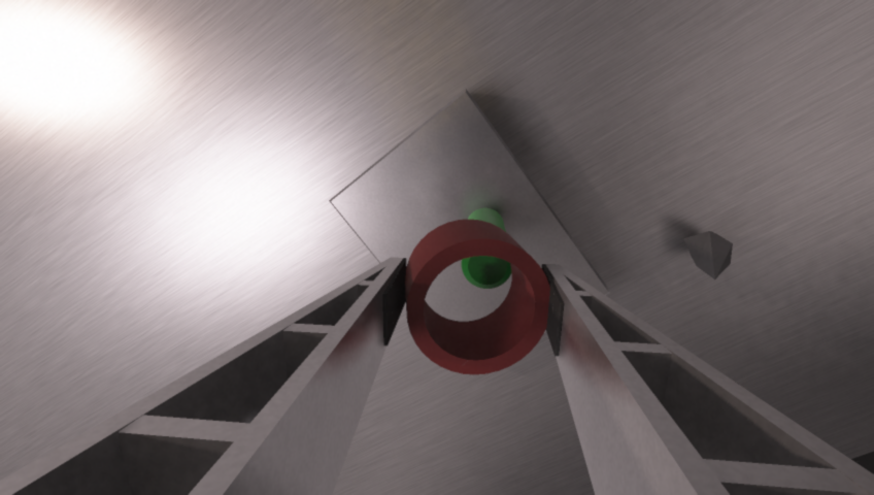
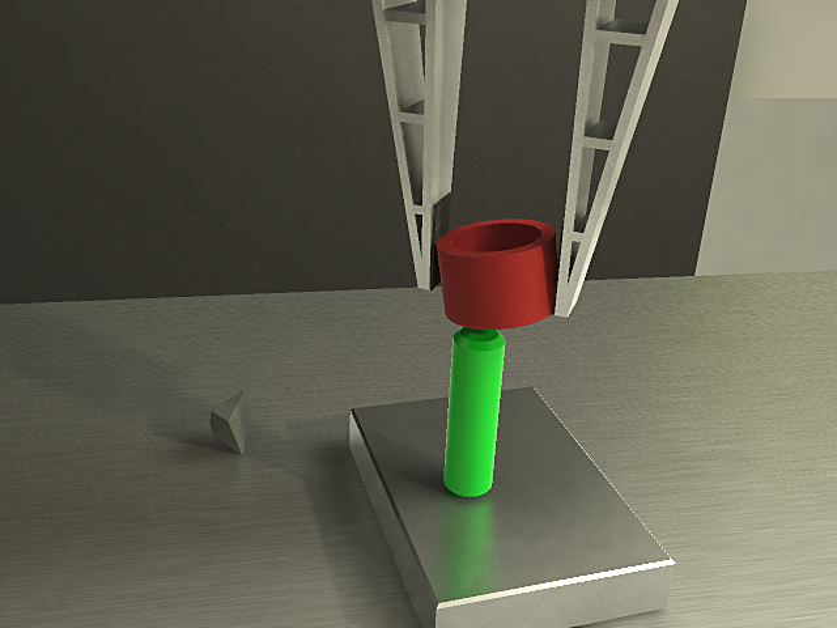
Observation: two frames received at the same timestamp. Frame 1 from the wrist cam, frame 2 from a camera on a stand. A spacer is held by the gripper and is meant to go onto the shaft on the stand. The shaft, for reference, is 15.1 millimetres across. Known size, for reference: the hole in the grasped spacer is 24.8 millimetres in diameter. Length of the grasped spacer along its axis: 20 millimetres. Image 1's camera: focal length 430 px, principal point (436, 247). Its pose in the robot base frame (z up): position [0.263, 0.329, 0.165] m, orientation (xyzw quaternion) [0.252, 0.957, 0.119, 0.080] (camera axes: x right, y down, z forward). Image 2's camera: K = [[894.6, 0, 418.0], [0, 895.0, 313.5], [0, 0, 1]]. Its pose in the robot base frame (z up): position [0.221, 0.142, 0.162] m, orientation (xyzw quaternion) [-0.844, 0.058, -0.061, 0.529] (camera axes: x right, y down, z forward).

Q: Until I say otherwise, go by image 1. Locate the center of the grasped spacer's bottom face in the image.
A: (466, 278)
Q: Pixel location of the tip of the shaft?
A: (487, 266)
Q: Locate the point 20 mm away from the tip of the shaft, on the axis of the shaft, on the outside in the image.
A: (489, 292)
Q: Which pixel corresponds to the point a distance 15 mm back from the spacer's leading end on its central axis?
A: (475, 300)
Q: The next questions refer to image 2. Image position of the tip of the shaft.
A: (479, 332)
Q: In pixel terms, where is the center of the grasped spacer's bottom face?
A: (502, 306)
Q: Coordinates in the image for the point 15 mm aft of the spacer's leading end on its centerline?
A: (497, 256)
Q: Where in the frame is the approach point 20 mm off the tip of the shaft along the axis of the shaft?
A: (484, 268)
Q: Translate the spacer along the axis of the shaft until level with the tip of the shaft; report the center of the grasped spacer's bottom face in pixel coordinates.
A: (499, 336)
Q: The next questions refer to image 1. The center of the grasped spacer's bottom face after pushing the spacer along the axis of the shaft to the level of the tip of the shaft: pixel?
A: (466, 267)
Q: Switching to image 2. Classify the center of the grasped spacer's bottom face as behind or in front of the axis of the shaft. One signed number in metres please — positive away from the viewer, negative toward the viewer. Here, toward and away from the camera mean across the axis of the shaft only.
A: -0.0010
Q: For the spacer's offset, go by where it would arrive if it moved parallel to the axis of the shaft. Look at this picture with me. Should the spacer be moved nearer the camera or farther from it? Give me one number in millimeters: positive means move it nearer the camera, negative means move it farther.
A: -1.0 mm
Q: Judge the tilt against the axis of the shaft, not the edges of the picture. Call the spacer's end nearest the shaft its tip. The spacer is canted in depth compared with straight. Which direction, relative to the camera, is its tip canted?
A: Toward the camera
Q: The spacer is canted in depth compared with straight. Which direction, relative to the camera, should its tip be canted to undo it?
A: Away from the camera
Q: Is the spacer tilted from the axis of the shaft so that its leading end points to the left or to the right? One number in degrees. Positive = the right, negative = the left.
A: 10
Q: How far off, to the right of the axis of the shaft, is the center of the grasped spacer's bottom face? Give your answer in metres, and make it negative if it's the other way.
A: 0.0057
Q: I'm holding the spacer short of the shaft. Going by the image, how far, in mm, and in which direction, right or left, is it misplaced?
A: 5.7 mm, right
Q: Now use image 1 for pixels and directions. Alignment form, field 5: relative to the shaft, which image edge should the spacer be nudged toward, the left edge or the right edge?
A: Right edge
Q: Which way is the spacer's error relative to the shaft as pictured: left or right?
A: Left
